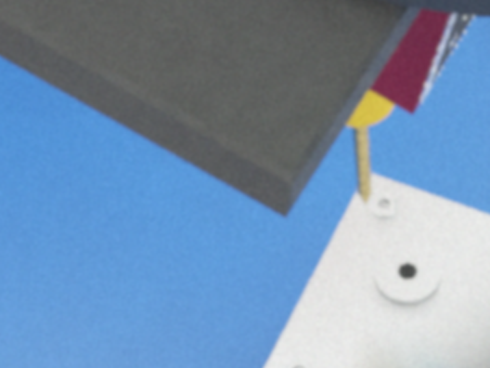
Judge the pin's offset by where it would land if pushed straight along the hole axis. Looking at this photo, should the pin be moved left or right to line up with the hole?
It should be moved right.

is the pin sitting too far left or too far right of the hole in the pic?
too far left

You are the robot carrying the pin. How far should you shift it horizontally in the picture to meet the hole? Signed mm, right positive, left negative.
+5.8 mm
